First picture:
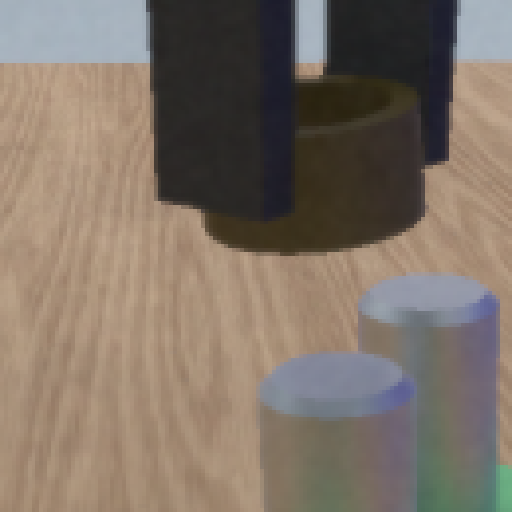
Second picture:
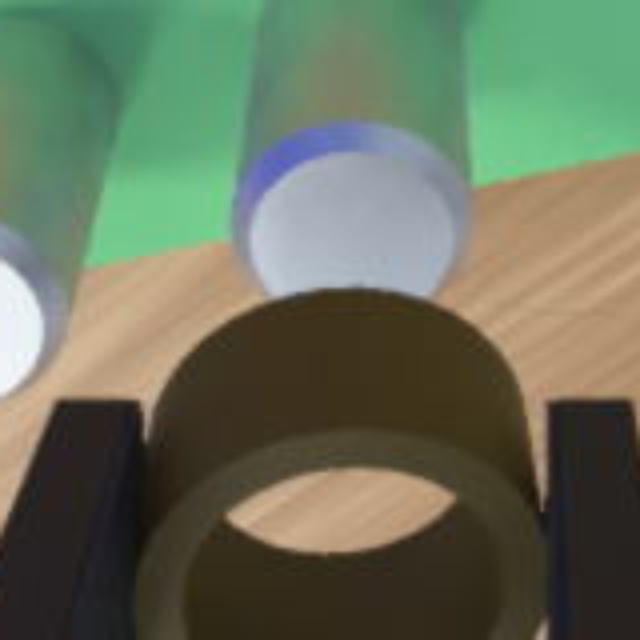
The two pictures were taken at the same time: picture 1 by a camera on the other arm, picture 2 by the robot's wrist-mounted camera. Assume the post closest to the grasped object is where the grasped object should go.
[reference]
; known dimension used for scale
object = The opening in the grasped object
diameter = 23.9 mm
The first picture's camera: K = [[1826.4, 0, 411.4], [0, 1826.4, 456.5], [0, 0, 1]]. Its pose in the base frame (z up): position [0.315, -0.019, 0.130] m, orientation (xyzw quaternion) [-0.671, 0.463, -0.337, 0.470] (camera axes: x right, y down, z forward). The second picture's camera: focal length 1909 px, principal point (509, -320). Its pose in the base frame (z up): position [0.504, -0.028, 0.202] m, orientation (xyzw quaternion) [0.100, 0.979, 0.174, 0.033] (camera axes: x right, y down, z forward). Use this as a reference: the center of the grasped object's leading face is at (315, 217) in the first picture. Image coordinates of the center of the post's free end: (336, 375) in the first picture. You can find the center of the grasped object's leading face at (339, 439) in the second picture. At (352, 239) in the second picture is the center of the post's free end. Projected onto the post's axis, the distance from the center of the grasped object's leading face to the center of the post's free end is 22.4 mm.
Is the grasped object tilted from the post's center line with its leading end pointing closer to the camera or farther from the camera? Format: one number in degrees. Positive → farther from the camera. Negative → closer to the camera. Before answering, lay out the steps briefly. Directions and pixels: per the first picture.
Leading end at (315, 217)
10 mm back along its center line: (308, 147)
If it were straight, that would be at (313, 146)
The difference has a component of 0.6 px closer to the camera
At about 1.82 px/mm, that's 0.6 / 1.82 = 0.3 mm
Its tail end leans asin(0.3 / 10) = 2° that way, so its leading end points farther from the camera
Final answer: 2
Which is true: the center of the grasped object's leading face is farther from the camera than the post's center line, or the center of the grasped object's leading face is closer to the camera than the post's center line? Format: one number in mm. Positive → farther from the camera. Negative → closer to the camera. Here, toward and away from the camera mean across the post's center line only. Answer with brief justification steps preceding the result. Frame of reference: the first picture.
The first picture: leading end at (315, 217), post at (336, 375)
The second picture: leading end at (339, 439), post at (352, 239)
Let g be the gap along the axis, d the offset away from the first picture's camera, and s the offset to the right in the first picture
s ≈ -2.2 mm
In the first picture it looks 21.7 mm out along the axis: 0.93 g + 0.36 d = 21.7
In the second picture it looks -0.4 mm across the axis (right is positive): -0.78 d - 0.63 s = -0.4
Solving: g = 22.4 mm, d = 2.3 mm
Final answer: 2.3
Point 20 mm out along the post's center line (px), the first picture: (332, 239)
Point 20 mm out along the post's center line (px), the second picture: (345, 387)
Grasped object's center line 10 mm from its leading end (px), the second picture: (342, 534)
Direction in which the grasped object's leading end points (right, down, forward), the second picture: [-0.11, -0.36, 0.93]
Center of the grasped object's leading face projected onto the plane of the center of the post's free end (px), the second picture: (347, 268)
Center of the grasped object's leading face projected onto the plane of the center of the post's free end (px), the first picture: (320, 369)
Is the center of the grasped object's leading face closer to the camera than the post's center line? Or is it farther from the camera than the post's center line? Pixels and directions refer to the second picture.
Farther
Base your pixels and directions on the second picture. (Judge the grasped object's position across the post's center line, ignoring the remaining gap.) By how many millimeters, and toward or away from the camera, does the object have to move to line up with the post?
3.1 mm toward the camera.
